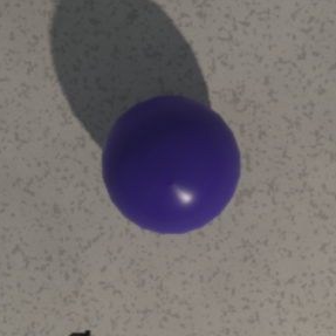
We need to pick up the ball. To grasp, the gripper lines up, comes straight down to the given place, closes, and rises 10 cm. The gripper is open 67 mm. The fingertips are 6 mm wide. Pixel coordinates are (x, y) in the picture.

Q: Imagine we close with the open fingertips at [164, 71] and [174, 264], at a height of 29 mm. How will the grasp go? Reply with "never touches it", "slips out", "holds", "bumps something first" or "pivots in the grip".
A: holds
